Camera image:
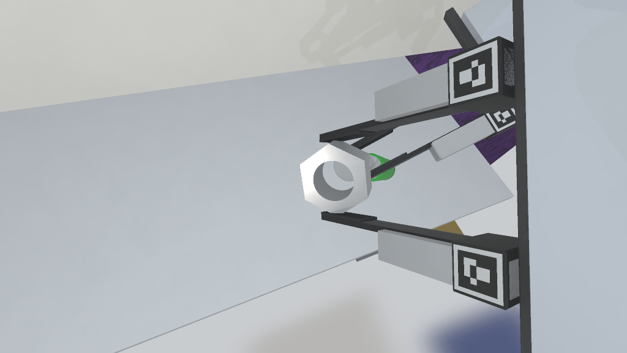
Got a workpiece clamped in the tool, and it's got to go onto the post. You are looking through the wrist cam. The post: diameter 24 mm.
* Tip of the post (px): (348, 164)
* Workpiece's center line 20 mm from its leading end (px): (333, 181)
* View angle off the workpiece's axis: 20°
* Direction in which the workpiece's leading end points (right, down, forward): [0.31, -0.27, 0.91]
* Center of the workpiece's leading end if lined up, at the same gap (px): (341, 163)
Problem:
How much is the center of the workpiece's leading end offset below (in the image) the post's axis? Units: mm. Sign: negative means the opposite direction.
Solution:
6
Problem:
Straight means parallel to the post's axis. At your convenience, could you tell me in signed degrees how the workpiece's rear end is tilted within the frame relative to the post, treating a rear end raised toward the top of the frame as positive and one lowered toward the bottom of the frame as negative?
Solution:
-15°
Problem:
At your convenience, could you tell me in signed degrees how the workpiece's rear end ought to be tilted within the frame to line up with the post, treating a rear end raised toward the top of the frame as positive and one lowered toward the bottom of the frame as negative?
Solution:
+15°
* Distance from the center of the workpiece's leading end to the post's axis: 6 mm
